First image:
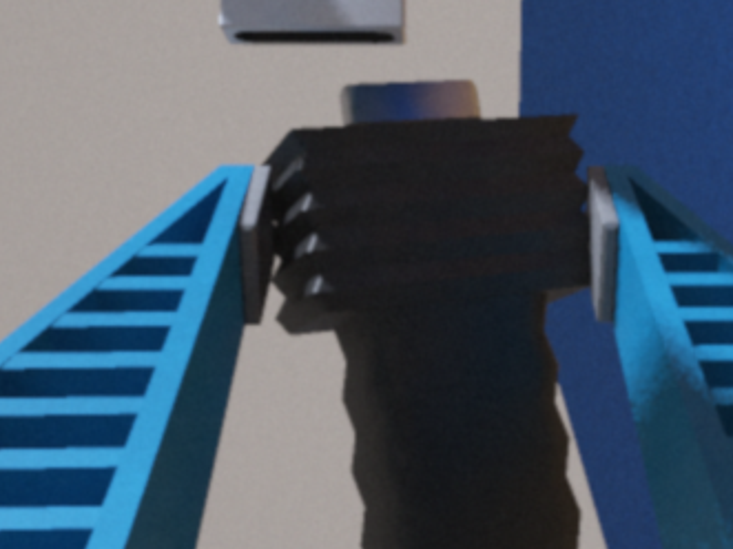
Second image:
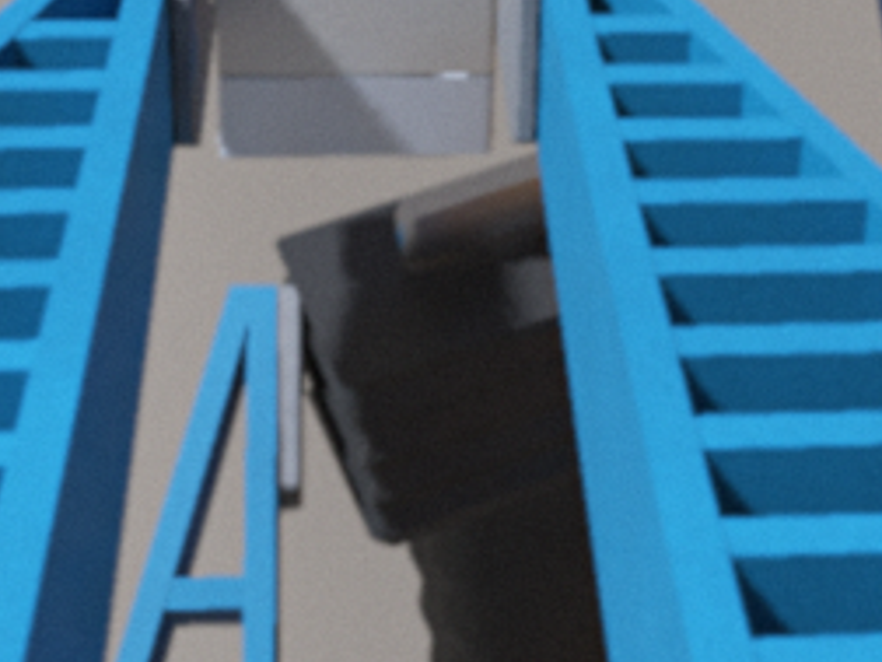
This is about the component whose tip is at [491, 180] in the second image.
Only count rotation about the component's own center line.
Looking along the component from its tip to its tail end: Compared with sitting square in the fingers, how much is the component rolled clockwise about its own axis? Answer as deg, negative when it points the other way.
-18
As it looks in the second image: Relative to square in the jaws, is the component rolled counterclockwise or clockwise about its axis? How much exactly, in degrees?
Counterclockwise, 18°
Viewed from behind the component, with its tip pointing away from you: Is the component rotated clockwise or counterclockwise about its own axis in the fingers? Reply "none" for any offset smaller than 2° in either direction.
Clockwise
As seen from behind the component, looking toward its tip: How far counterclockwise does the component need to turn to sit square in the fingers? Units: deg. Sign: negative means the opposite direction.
18
